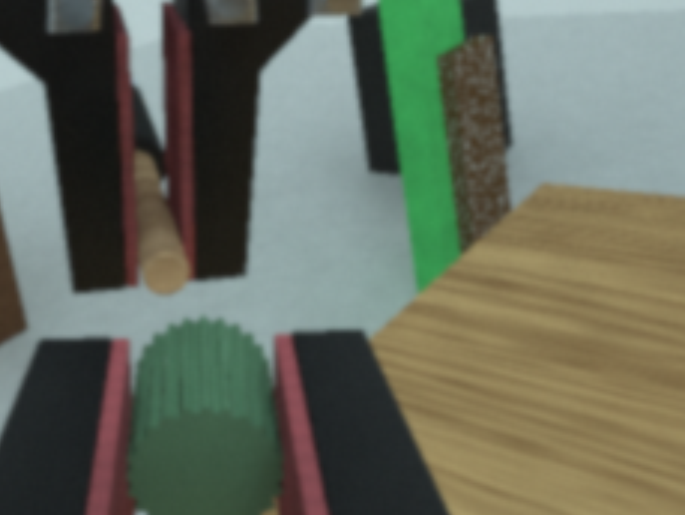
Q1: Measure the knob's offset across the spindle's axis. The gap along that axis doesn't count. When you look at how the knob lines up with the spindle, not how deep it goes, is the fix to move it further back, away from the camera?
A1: No

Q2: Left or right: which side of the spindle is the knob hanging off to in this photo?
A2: right

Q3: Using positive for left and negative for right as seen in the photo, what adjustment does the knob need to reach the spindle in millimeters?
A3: +1 mm

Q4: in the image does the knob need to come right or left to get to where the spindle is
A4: left

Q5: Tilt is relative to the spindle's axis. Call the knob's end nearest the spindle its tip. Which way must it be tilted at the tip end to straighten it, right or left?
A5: left
